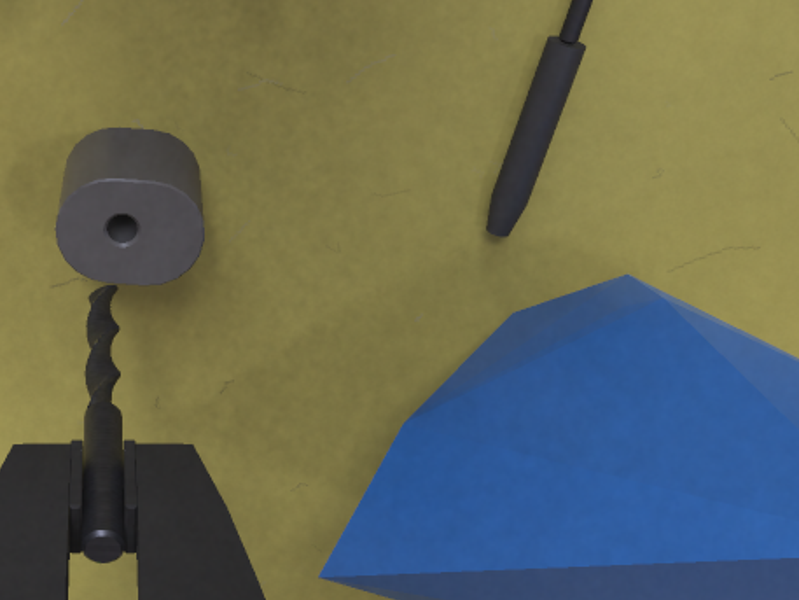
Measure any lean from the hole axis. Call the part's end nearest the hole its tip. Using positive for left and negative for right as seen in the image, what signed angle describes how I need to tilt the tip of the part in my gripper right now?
-2°

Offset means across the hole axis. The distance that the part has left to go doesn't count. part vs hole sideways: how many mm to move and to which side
2.6 mm, right

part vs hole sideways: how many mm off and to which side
2.6 mm, left

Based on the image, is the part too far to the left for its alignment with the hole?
Yes
